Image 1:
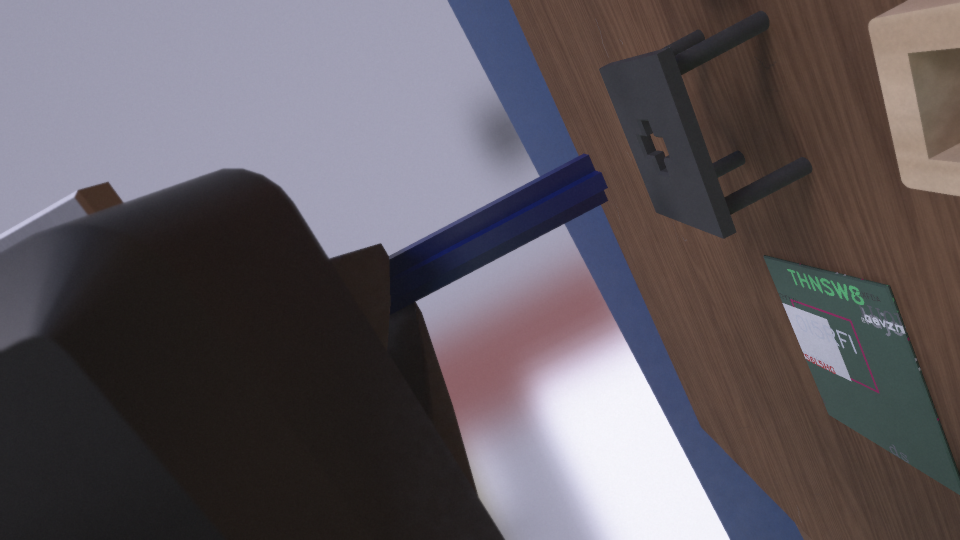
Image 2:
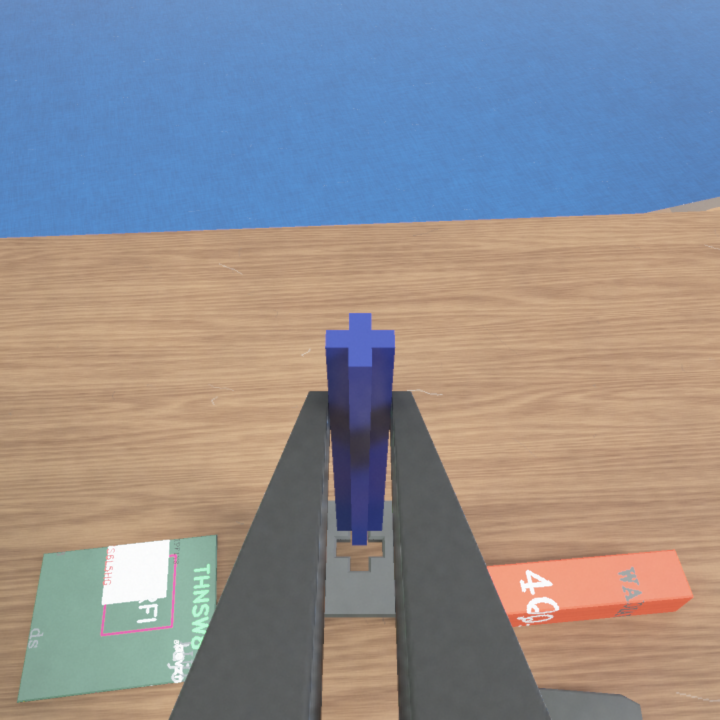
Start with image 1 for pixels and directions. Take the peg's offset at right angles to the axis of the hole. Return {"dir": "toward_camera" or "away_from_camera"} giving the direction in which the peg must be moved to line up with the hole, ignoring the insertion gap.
{"dir": "toward_camera"}
